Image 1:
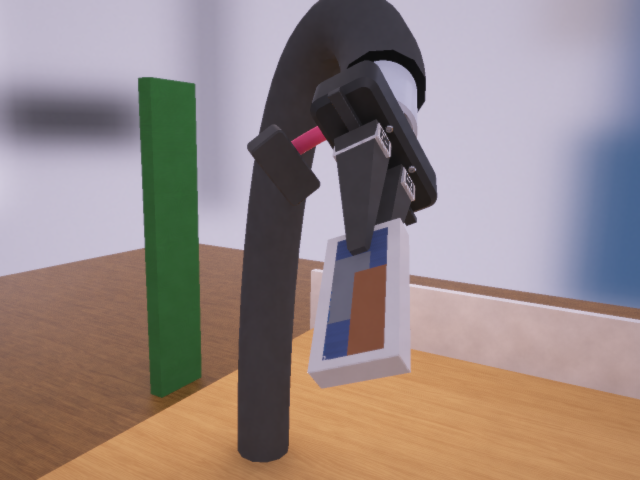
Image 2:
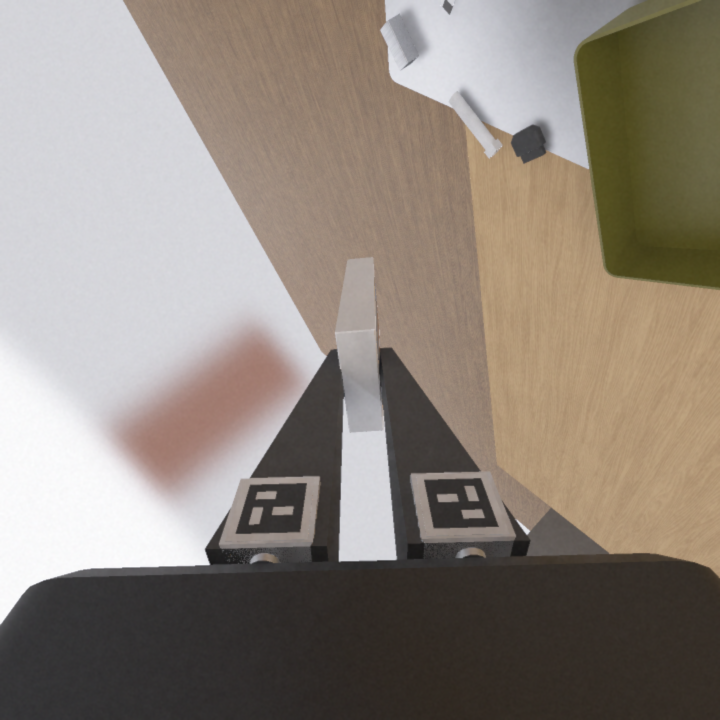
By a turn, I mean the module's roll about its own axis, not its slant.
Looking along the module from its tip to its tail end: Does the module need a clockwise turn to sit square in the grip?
no
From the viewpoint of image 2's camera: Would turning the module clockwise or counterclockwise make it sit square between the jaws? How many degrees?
4° clockwise
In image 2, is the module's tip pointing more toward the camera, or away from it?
away
